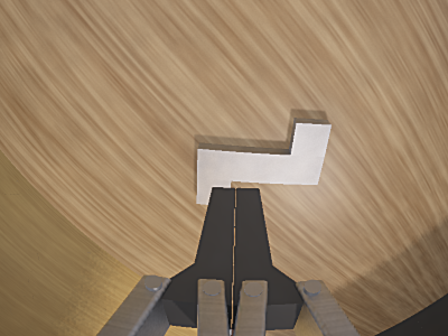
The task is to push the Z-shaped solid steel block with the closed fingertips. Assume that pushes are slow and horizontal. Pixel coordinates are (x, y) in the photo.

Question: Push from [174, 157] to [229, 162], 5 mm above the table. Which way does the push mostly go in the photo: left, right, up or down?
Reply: right

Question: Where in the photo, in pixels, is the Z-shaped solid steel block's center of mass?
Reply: [260, 165]

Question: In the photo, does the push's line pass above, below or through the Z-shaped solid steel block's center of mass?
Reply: Through it

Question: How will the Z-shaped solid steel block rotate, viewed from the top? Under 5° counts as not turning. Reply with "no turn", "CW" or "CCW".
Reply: no turn
